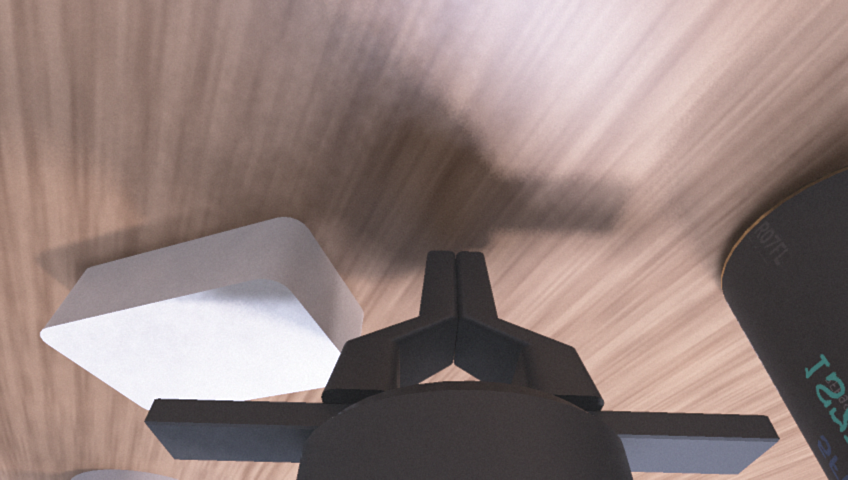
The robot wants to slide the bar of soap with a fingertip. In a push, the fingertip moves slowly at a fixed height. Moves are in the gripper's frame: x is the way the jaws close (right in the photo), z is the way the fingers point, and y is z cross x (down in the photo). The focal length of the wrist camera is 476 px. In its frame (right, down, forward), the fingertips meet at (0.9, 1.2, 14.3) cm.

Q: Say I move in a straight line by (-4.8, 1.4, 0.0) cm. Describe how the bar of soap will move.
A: It slides along with almost no turn.

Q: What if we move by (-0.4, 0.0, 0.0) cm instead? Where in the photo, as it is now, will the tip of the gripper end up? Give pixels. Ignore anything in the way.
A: (440, 278)
